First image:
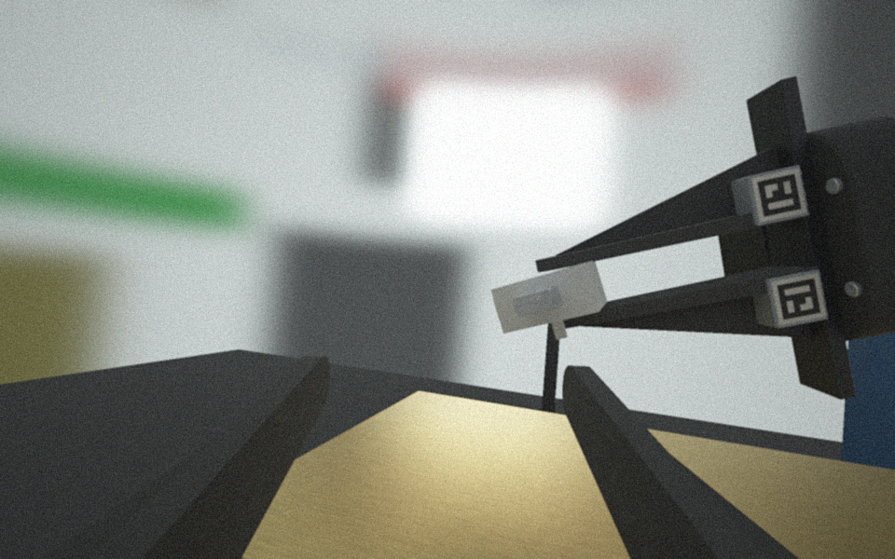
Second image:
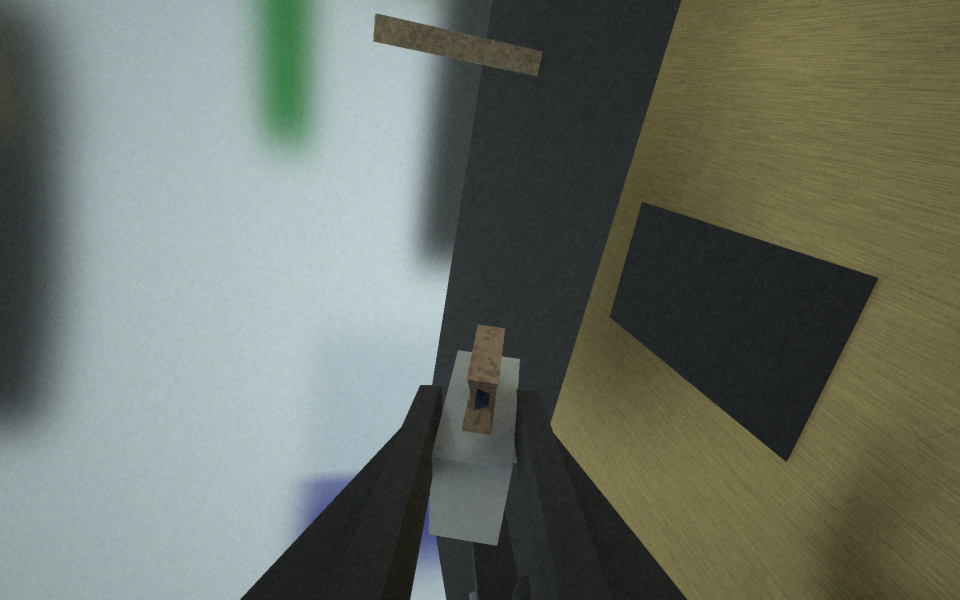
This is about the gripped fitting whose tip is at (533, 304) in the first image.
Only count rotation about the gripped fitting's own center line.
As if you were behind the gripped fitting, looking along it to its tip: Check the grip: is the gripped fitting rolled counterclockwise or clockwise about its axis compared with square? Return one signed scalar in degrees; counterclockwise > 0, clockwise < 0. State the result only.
-5
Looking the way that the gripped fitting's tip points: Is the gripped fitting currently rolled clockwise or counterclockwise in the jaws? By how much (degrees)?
5 degrees clockwise
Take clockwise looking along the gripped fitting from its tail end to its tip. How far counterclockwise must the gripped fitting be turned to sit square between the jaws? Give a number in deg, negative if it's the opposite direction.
5
